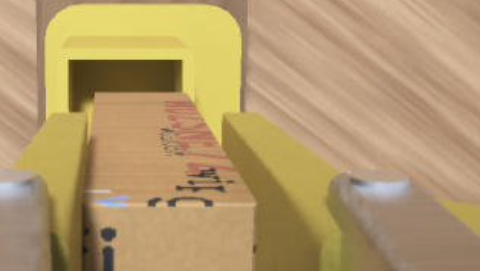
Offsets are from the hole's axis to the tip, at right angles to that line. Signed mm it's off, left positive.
-2.7 mm
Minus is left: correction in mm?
-2.7 mm
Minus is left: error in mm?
2.7 mm
